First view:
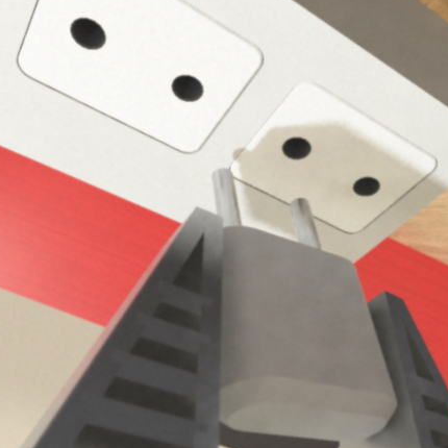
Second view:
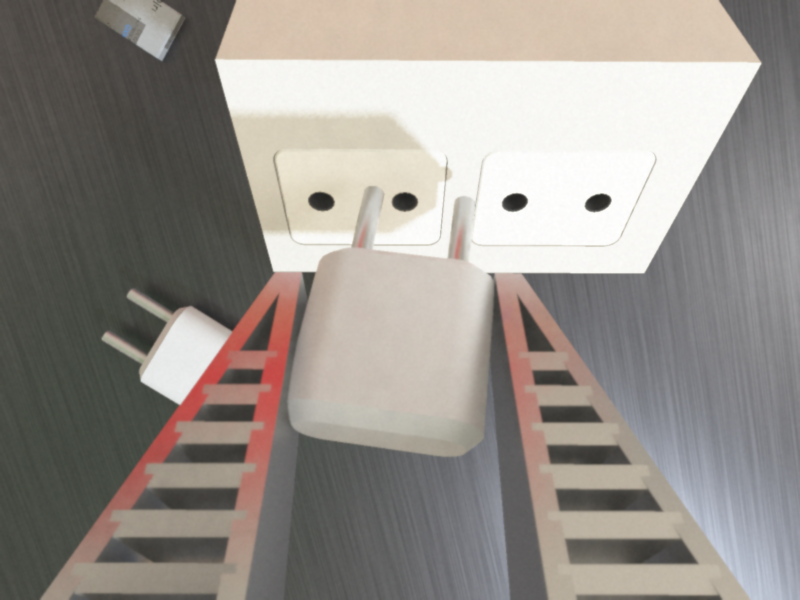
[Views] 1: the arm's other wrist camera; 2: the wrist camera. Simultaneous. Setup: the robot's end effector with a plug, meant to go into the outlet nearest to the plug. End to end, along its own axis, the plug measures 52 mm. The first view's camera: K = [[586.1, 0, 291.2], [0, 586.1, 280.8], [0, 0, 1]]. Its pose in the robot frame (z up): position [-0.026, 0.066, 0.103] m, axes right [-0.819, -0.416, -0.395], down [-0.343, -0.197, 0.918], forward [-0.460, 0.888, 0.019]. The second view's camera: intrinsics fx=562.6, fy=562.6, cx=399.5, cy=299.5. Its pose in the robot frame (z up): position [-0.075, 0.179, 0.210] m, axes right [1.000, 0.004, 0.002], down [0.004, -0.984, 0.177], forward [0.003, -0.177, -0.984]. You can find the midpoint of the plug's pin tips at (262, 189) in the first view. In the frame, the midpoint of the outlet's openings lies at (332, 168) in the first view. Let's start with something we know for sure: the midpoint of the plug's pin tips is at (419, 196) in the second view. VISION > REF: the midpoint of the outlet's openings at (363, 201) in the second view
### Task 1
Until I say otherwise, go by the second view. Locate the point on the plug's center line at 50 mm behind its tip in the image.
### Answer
(380, 427)

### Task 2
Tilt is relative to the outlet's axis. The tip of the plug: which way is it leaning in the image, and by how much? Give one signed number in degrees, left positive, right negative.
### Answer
-8°

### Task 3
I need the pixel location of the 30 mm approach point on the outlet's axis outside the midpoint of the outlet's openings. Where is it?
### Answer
(356, 309)

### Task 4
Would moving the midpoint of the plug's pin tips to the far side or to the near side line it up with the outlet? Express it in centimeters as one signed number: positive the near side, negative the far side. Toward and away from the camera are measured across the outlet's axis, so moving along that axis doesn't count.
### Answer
-0.85

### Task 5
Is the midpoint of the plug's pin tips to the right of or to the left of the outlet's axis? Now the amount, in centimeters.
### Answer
Right, 1.22 cm

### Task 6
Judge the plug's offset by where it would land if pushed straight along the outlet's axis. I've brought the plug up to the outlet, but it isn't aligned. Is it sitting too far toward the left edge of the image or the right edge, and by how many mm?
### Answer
The right edge, 12.2 mm

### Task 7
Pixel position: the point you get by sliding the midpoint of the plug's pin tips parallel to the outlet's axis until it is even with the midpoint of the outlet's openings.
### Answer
(418, 174)

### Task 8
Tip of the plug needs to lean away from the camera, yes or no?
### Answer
Yes

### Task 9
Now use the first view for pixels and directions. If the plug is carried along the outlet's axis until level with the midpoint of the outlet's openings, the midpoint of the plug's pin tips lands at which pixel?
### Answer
(263, 166)

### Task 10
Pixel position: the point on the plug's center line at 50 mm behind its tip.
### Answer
(309, 411)

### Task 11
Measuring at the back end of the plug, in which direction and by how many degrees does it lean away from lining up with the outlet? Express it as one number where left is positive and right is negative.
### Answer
-10°
